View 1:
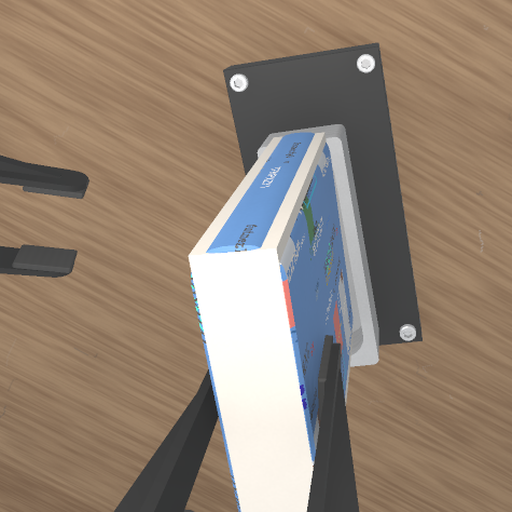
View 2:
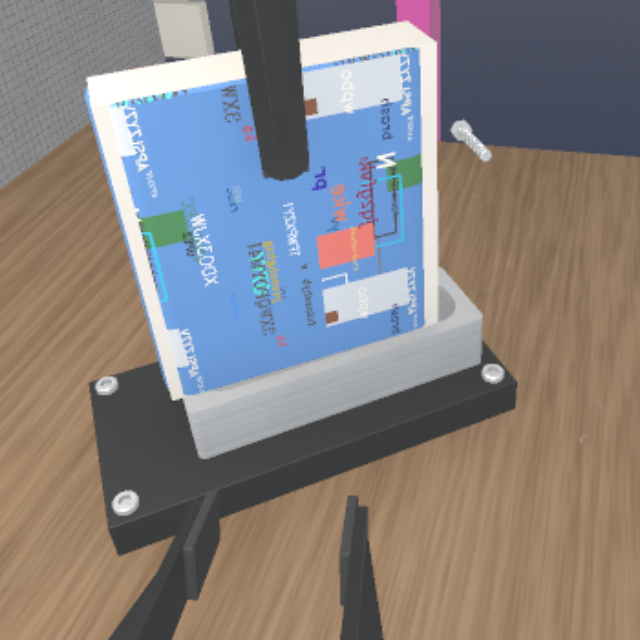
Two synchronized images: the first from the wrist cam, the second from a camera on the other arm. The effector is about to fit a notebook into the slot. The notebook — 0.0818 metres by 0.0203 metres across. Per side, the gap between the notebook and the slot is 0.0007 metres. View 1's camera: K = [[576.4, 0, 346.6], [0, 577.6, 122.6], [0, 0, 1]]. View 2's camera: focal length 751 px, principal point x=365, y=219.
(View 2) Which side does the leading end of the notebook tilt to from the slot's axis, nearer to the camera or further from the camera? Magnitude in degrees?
Further, 1°
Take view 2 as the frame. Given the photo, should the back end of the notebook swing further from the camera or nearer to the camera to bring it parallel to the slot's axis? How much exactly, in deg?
Further, 1°
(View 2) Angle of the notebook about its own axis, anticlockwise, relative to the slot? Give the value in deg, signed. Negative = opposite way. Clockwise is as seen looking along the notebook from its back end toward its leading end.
-2
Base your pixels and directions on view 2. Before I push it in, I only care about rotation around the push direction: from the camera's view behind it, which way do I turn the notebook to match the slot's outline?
Counterclockwise
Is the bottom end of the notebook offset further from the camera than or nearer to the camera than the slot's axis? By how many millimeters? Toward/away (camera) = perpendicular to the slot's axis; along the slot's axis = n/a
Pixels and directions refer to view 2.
Nearer, 2.7 mm
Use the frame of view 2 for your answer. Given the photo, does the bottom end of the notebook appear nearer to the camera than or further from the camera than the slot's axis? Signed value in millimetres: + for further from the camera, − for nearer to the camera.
-2.7
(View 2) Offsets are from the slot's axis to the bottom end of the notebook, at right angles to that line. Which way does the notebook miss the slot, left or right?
left
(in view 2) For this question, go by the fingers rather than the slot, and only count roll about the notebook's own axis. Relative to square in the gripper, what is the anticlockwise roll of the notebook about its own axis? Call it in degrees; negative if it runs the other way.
7
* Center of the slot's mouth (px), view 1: x=320, y=260
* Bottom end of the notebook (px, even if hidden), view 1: x=314, y=239
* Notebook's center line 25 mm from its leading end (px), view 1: x=305, y=273
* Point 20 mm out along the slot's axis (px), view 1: x=314, y=288
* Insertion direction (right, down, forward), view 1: [0.06, -0.24, 0.97]
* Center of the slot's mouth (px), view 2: x=327, y=331
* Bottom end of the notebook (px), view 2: x=301, y=340
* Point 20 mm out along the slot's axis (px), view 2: x=322, y=279
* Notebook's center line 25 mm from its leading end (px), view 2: x=292, y=274
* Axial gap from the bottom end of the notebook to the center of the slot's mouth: 0.3 mm
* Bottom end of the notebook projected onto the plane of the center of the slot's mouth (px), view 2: x=301, y=341
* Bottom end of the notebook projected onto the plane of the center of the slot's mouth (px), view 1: x=314, y=239
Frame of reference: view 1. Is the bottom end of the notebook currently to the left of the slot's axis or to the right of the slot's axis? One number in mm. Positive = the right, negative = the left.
-3.9
